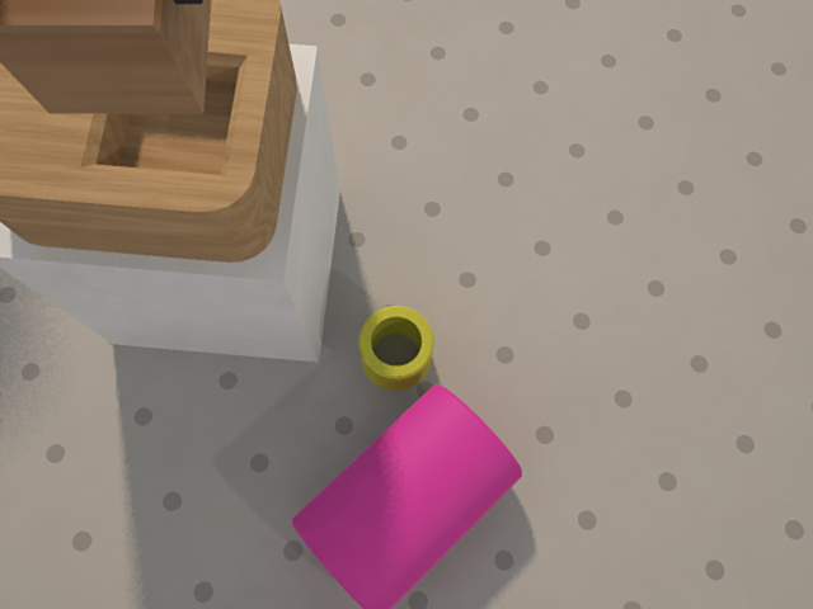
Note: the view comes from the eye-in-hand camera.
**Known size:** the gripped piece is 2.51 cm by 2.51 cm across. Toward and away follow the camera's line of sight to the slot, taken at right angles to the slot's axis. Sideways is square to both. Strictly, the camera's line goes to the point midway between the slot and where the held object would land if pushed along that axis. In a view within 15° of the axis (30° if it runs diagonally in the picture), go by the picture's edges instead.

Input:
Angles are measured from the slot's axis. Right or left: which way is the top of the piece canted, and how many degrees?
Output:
Left, 2 degrees
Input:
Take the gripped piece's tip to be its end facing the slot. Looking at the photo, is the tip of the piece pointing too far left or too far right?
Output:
It's pointing too far right.
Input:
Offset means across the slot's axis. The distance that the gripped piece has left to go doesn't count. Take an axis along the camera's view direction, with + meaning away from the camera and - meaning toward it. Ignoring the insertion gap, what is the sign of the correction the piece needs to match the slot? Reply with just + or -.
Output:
+
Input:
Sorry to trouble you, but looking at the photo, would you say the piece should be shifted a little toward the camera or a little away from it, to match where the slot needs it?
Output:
away
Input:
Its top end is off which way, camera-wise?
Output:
Toward the camera.
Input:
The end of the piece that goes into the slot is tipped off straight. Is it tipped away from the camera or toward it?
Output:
away
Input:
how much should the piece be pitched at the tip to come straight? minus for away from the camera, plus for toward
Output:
+3°
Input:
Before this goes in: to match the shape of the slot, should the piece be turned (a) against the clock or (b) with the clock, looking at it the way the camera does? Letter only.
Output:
b
